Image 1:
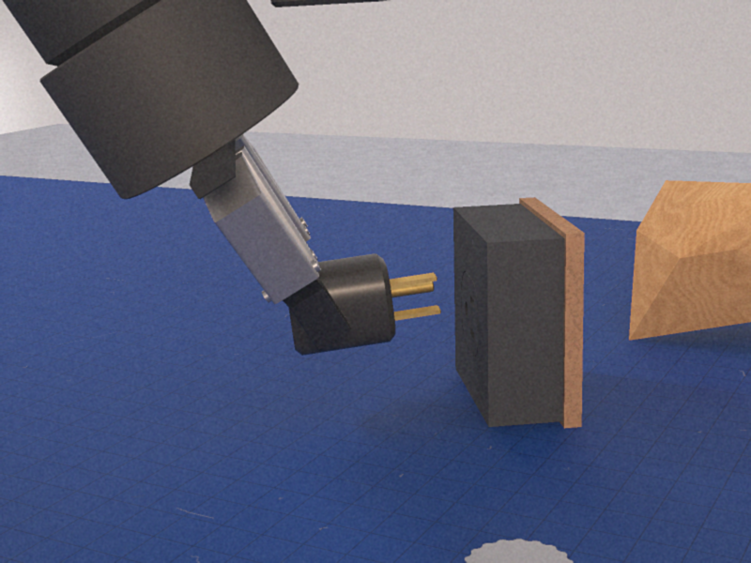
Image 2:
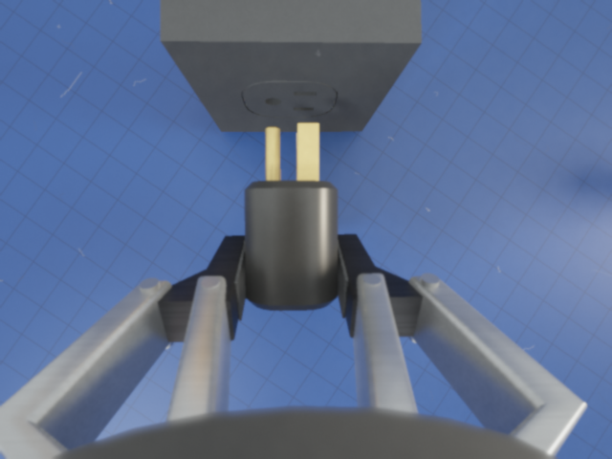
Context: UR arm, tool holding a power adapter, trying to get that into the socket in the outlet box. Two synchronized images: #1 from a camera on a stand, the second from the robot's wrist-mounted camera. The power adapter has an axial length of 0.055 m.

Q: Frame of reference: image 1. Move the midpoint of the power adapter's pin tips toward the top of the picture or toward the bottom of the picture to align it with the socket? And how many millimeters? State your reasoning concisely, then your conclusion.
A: Tip at [435, 289], socket at [469, 313]
Gap along the axis ≈ 12.8 mm
Pushed straight in, it lands at [469, 287]
Its miss has a component of 26.4 px toward the top of the picture
Scale that way ≈ 2.66 px/mm
Offset = 26.4 / 2.66 = 9.9 mm
Final answer: down, 9.9 mm
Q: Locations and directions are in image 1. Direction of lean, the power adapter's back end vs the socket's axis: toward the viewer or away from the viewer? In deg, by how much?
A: away, 2°
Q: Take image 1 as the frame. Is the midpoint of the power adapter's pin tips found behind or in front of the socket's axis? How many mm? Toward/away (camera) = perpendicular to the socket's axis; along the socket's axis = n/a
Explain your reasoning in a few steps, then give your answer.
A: Image 1: tip at [435, 289], socket at [469, 313]
Image 2: tip at [291, 127], socket at [289, 101]
Let g be the gap along the axis, d the offset away from image 1's camera, and s the offset downward in image 1
s ≈ -10.0 mm
In image 1 it looks 12.0 mm out along the axis: 0.98 g + 0.18 d = 12.0
In image 2 it looks 0.2 mm across the axis (right is positive): -0.96 d + 0.28 s = 0.2
Solving: g = 12.8 mm, d = -3.1 mm
Final answer: in front, 3.1 mm
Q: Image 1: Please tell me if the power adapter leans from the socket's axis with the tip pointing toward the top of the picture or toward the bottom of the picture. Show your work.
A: Tip at [435, 289]
50 mm back along its center line: [303, 309]
If it were straight, that would be at [302, 297]
The difference has a component of 11.8 px toward the bottom of the picture
At about 2.7 px/mm, that's 11.8 / 2.7 = 4.4 mm
Its back end leans asin(4.4 / 50) = 5° that way, so its tip points toward the top of the picture
Final answer: up
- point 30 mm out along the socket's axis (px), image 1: [390, 318]
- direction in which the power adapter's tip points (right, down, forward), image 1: [0.99, -0.15, 0.08]
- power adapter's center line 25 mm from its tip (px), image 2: [291, 206]
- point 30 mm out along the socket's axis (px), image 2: [291, 186]
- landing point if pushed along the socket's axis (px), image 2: [290, 88]
